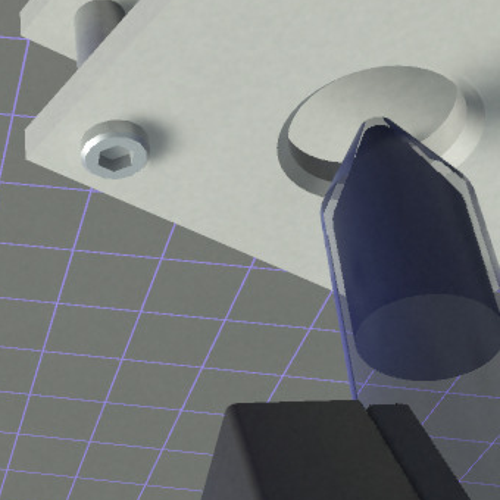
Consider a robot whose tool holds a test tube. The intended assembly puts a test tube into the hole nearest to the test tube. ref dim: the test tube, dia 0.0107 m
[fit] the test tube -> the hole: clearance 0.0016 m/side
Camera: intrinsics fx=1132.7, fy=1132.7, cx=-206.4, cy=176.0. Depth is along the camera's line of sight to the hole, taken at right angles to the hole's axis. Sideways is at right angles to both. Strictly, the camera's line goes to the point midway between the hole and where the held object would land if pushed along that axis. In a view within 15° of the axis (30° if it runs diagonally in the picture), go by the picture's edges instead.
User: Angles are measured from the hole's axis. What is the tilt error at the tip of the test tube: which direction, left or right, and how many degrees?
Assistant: Right, 3°

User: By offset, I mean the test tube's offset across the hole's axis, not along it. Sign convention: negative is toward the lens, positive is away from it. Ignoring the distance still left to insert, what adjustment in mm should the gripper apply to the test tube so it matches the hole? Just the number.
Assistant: 2.4

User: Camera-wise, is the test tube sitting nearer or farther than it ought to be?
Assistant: nearer

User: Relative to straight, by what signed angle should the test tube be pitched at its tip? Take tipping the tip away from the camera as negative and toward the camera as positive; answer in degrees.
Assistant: +5°

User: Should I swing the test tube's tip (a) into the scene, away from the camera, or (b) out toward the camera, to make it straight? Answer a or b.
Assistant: b

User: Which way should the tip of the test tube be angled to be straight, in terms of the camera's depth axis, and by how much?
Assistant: Toward the camera, 5°
